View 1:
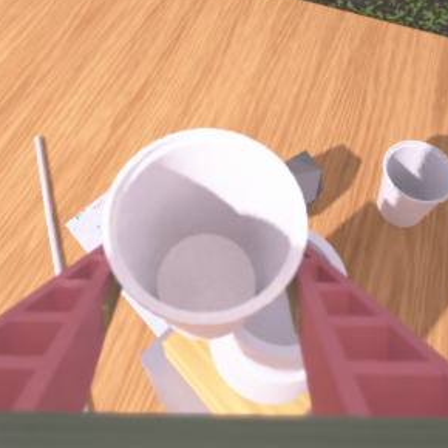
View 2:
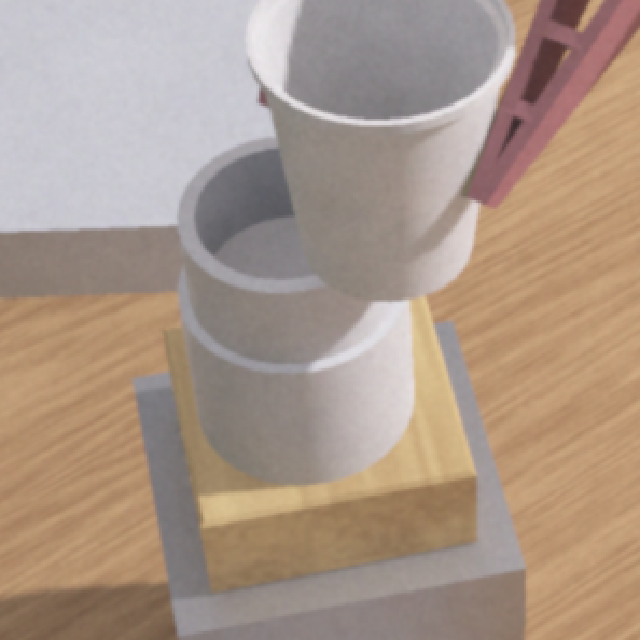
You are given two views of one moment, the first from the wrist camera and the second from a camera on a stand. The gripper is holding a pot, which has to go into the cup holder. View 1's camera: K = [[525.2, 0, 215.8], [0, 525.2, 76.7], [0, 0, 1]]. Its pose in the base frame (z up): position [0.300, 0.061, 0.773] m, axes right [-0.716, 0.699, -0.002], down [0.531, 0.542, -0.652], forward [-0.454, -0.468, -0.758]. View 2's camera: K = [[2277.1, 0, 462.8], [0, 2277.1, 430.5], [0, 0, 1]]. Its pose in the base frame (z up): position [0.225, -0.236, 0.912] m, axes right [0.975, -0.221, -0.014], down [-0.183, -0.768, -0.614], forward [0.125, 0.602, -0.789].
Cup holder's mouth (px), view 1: (281, 283)
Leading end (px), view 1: (206, 282)
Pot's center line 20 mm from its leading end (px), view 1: (205, 257)
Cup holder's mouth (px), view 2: (285, 211)
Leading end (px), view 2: (387, 241)
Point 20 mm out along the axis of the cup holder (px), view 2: (275, 128)
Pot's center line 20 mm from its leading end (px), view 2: (384, 153)
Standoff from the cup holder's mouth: 3.3 mm
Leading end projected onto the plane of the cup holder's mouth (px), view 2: (388, 254)
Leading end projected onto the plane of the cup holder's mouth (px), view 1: (206, 287)

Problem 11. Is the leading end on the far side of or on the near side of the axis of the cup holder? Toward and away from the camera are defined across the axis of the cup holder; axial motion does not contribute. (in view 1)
Near side

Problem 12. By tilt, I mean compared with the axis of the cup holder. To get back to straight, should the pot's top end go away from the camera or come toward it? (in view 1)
Away

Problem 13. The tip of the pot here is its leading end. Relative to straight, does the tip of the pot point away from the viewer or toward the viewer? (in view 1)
away

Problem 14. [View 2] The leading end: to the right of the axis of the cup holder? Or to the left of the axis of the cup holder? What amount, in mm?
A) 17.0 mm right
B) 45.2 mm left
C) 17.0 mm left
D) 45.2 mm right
A
